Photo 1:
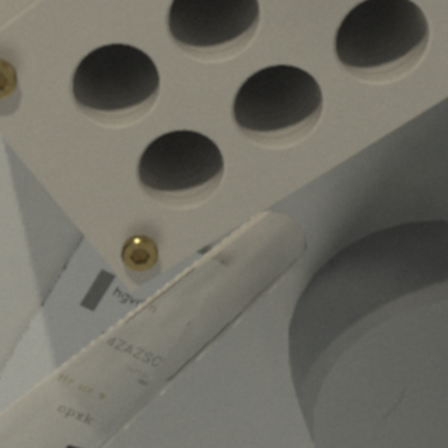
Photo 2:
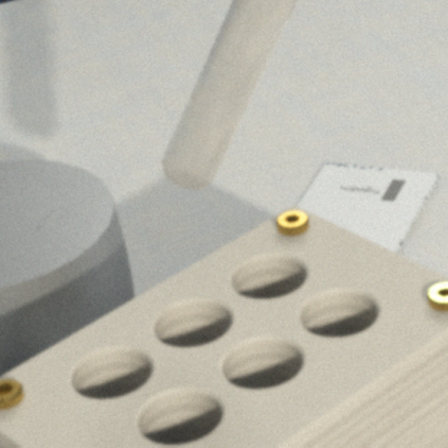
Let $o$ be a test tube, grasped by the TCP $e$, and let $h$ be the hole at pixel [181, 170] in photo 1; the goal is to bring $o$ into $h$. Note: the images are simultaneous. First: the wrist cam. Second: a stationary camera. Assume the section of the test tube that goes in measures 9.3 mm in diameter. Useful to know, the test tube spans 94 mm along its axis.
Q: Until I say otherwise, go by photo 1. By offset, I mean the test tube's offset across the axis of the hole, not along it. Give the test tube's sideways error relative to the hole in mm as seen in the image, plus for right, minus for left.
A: +11.1 mm

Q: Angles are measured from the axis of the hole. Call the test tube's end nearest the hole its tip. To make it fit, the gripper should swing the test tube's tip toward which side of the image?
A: Left

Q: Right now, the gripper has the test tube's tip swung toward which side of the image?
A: Right

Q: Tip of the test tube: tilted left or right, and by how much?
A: Right by 23°

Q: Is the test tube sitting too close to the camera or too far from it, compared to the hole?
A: Too far

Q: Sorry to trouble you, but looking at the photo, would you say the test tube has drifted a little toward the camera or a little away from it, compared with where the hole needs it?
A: away

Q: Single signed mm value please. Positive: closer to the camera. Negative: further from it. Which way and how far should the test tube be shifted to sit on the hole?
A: 3.5

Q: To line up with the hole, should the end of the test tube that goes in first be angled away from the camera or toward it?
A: toward
